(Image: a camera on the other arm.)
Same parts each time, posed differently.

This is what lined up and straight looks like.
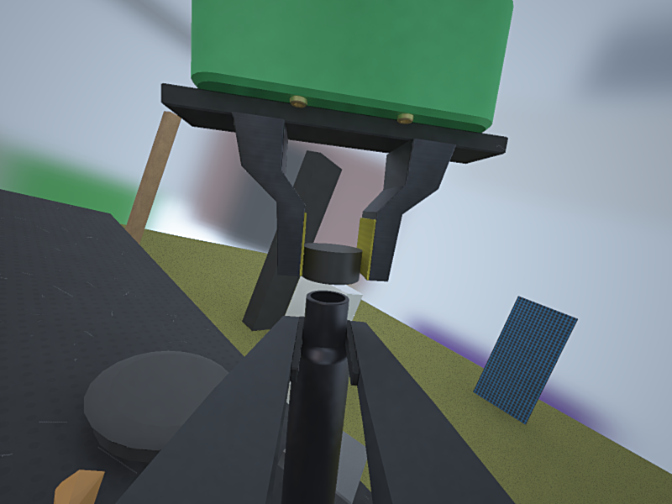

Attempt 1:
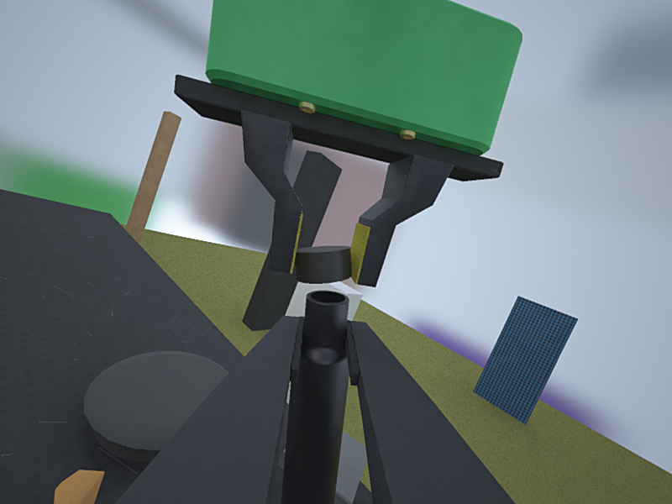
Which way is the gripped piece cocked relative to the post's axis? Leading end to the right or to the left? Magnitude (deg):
Right, 9 degrees
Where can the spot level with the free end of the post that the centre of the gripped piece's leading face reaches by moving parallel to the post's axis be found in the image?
(322, 293)
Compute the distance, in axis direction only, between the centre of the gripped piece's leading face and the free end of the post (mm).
7.0 mm

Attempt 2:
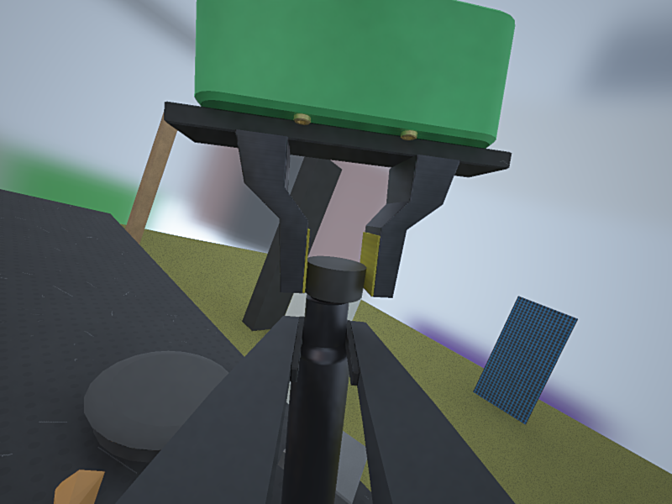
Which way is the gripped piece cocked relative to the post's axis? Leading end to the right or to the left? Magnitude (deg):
Left, 2 degrees
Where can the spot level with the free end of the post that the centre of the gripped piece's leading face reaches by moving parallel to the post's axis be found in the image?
(331, 299)
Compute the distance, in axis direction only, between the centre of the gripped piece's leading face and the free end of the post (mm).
2.9 mm

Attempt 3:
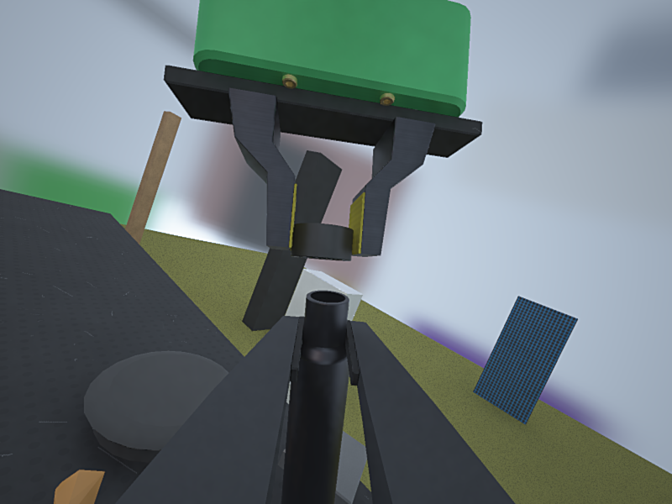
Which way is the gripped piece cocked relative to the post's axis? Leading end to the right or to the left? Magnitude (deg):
Right, 1 degree
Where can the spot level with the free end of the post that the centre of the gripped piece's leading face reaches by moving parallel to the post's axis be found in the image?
(317, 297)
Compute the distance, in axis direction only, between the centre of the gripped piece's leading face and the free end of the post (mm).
15.8 mm
